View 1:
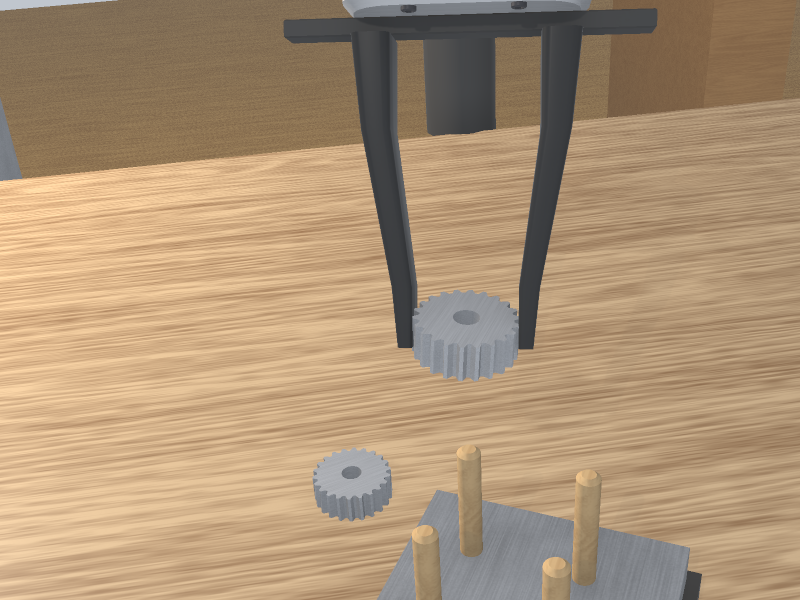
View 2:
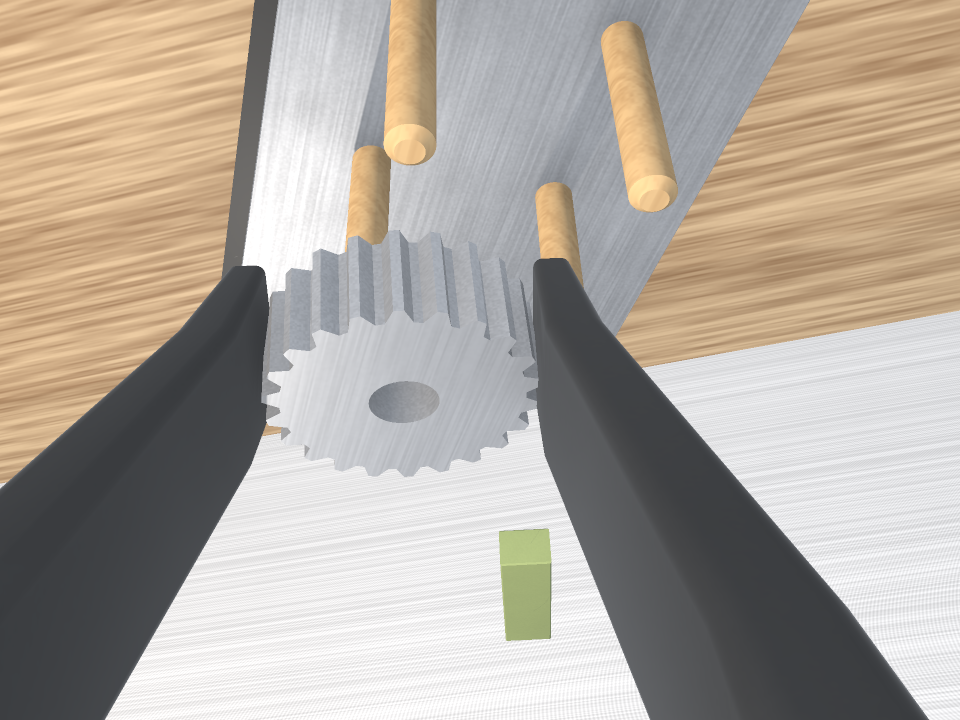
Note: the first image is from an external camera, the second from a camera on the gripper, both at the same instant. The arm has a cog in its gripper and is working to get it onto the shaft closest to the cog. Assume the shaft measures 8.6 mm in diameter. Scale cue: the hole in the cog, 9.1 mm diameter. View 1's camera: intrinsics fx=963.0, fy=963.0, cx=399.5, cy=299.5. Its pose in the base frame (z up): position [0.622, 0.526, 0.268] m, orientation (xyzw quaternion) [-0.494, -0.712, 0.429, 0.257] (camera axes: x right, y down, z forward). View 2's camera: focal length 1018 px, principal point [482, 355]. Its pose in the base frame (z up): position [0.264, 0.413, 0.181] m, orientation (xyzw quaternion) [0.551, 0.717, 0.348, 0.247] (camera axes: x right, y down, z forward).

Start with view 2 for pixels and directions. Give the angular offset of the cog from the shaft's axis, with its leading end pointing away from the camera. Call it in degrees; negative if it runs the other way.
-0.8

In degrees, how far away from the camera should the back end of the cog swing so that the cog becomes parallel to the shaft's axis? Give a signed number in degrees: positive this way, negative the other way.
-0.8

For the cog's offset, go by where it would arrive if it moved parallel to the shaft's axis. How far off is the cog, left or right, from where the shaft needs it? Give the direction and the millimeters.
0.8 mm left

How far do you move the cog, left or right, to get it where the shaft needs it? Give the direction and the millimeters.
0.8 mm right

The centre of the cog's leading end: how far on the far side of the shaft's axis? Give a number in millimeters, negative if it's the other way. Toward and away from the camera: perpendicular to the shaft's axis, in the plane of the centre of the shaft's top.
-2.9

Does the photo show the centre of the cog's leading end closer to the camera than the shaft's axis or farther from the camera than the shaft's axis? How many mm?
2.9 mm closer
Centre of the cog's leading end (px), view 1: [464, 349]
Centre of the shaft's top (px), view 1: [468, 449]
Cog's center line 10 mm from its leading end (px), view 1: [466, 325]
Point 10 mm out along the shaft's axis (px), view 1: [468, 426]
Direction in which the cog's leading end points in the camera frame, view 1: [-0.01, 0.85, 0.52]
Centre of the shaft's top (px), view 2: [409, 151]
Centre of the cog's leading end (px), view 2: [399, 324]
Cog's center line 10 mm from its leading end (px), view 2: [403, 383]
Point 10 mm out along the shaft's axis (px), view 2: [408, 193]
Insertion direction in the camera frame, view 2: [-0.03, -0.77, 0.64]
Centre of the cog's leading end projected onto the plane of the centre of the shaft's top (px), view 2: [405, 137]
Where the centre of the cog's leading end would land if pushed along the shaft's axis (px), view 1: [467, 443]

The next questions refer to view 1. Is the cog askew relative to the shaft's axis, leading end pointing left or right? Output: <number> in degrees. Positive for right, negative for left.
-3.7
